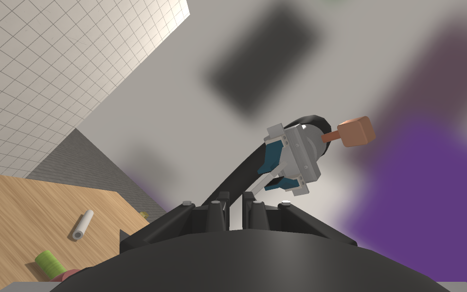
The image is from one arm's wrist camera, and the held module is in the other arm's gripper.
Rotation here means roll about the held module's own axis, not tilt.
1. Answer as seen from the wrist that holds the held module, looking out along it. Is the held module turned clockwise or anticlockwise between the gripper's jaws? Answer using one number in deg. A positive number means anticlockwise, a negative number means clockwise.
-25
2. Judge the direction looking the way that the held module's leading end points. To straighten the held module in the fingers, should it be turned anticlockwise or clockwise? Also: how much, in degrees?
25° anticlockwise
